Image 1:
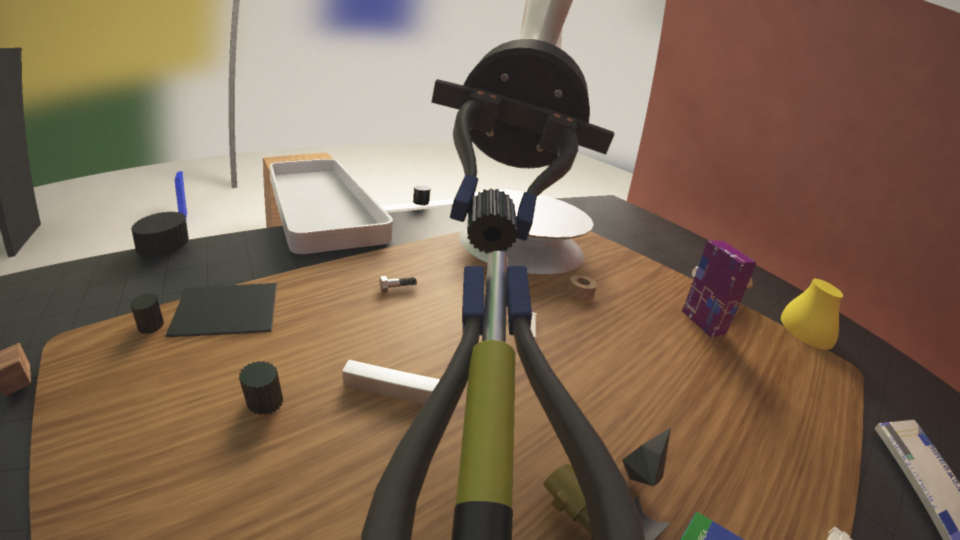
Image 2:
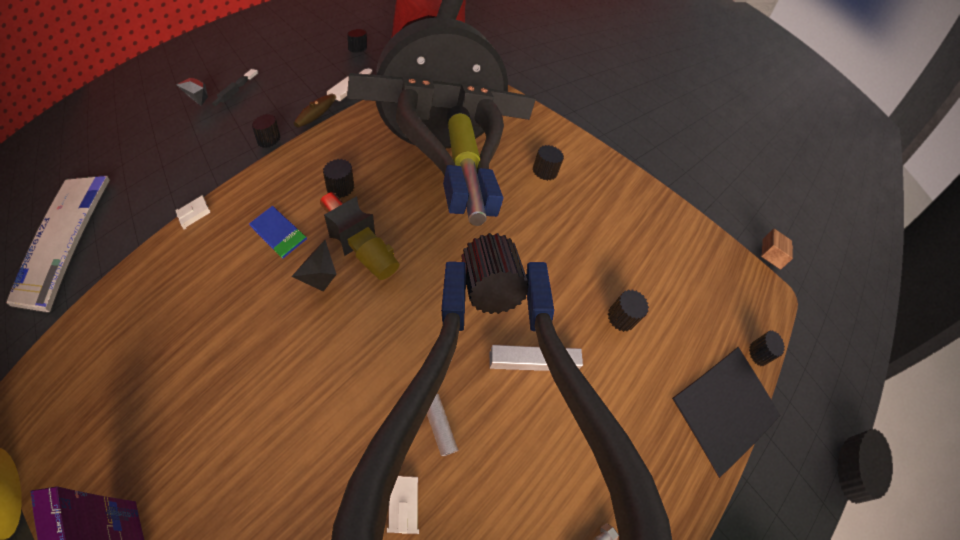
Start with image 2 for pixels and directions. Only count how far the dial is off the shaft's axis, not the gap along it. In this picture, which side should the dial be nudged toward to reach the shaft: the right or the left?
It should be nudged toward the left.
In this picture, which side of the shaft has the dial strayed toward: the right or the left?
It has strayed toward the right.
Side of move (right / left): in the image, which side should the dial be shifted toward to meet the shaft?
Left
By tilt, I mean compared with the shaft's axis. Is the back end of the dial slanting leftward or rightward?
It slants rightward.
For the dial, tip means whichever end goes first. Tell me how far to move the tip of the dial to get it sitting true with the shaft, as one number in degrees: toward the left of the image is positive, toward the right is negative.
-3°
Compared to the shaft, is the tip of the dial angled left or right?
Left.
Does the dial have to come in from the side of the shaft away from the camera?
Yes
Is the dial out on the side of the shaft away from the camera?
Yes
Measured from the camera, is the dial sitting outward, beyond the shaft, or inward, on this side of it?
Outward
